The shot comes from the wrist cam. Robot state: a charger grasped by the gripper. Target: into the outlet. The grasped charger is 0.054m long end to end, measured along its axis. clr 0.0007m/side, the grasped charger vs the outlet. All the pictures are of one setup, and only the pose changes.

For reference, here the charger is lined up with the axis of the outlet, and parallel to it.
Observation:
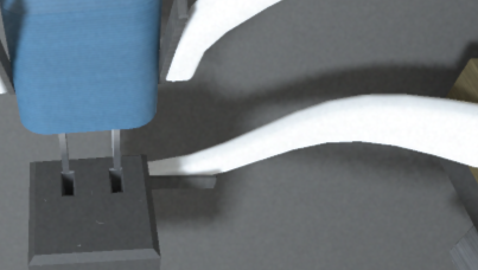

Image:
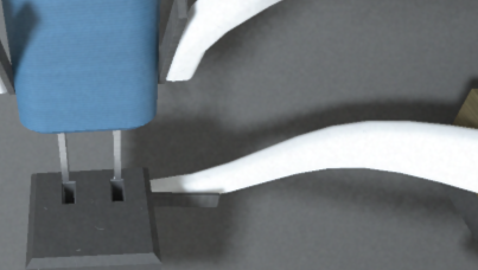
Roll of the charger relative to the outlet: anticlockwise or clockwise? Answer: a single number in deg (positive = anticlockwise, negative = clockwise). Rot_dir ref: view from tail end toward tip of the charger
-1
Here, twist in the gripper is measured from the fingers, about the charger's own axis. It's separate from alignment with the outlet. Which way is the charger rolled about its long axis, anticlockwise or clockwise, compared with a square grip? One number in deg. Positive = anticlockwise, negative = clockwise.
-1

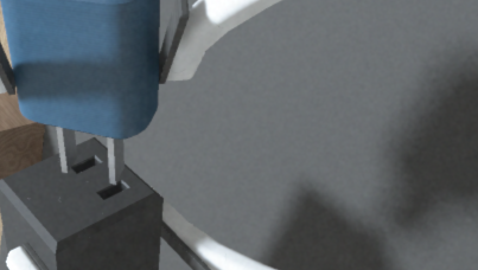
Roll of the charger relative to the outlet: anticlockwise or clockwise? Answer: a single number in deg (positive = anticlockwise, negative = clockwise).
34
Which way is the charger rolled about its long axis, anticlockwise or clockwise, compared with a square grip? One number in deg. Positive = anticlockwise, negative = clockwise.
-25

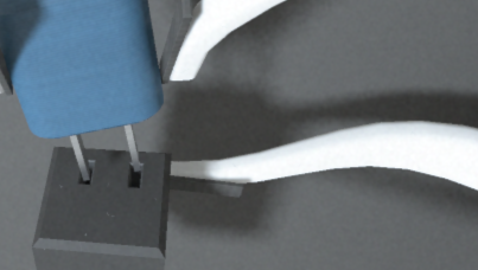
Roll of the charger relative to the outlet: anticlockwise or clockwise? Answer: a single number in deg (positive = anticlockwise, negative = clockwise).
10
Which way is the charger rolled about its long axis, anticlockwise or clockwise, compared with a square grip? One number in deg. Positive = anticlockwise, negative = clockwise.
0

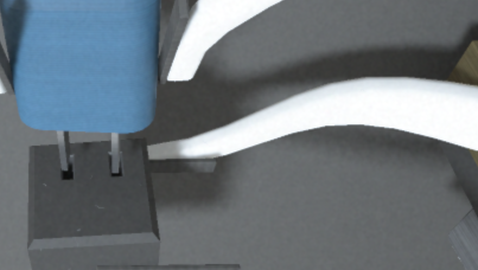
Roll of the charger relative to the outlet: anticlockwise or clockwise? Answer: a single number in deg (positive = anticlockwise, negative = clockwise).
-9
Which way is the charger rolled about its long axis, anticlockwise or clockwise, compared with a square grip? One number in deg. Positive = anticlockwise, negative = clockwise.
-9
